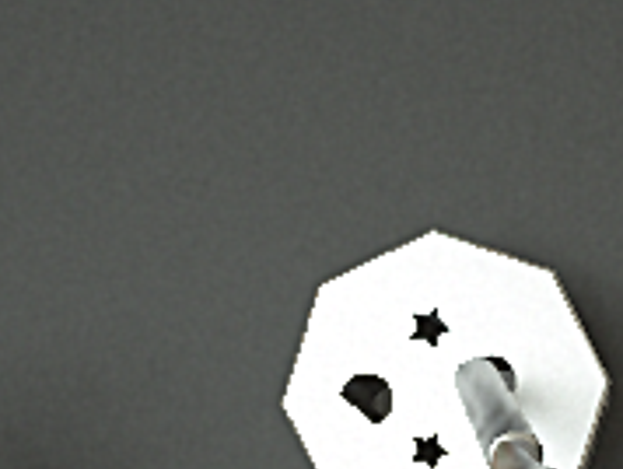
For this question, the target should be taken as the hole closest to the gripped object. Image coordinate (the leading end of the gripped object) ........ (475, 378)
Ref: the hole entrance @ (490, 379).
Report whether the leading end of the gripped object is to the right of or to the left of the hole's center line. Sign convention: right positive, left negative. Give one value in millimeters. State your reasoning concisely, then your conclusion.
Leading end at (475, 378), hole at (490, 379)
Gap along the axis ≈ 14.9 mm
Pushed straight in, it lands at (484, 385)
Its miss has a component of 6.2 px left
Scale that way ≈ 3.81 px/mm
Offset = 6.2 / 3.81 = 1.6 mm
Final answer: -1.6
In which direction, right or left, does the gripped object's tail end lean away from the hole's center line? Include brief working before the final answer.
Leading end at (475, 378)
50 mm back along its center line: (511, 449)
If it were straight, that would be at (434, 345)
The difference has a component of 70.5 px right
At about 5.14 px/mm, that's 70.5 / 5.14 = 13.7 mm
Its tail end leans asin(13.7 / 50) = 16° that way, so its leading end points left
Final answer: Right
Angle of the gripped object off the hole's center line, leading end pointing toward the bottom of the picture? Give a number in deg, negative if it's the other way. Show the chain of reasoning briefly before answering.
Leading end at (475, 378)
50 mm back along its center line: (511, 449)
If it were straight, that would be at (434, 345)
The difference has a component of 100.3 px toward the bottom of the picture
At about 5.08 px/mm, that's 100.3 / 5.08 = 19.7 mm
Its tail end leans asin(19.7 / 50) = 23° that way, so its leading end points toward the top of the picture
Final answer: -23
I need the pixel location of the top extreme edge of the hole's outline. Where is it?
(490, 354)
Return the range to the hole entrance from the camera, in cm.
24.4 cm
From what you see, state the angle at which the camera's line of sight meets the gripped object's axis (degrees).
18
